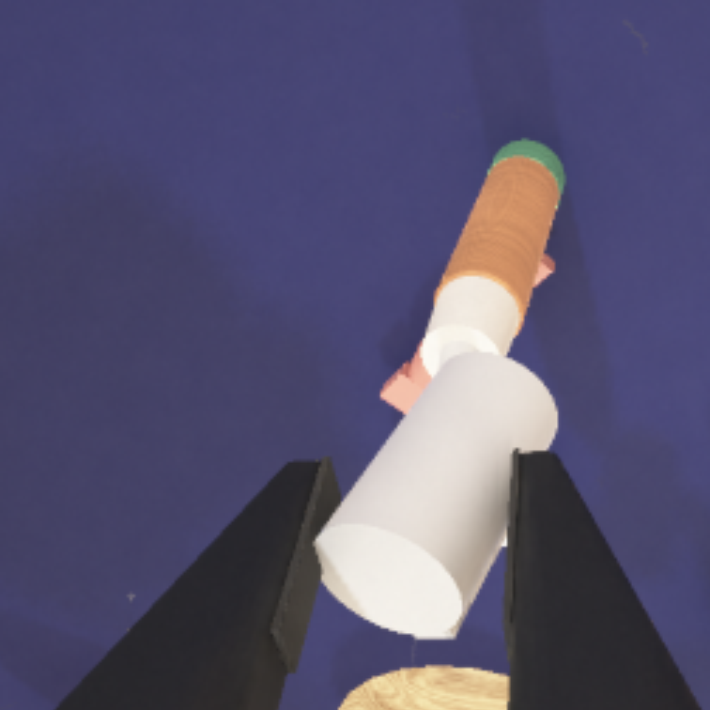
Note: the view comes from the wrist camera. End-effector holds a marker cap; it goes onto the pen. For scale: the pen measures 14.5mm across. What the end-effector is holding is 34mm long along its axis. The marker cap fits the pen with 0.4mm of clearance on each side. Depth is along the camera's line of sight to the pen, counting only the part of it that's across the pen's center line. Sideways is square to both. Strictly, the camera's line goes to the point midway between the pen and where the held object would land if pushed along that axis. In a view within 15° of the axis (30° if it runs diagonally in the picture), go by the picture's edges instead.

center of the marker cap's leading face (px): [496, 405]
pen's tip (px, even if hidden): [448, 393]
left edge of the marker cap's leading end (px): [436, 376]
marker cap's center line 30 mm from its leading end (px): [403, 555]
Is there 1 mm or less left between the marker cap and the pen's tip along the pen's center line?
no
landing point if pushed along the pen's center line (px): [506, 370]
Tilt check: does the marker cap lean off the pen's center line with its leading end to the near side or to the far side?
near side
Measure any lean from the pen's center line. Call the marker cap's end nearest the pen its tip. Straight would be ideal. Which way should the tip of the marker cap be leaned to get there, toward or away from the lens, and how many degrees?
Away from the lens, 4.7°
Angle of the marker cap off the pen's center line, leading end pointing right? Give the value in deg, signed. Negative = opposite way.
10.4
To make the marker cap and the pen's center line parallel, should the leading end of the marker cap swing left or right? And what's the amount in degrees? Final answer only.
left, 10.4°
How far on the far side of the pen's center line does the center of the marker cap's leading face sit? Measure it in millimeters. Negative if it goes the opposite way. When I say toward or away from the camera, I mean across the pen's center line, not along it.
-7.9
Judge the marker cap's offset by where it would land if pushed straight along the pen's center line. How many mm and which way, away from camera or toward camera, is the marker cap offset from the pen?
7.9 mm toward the camera.
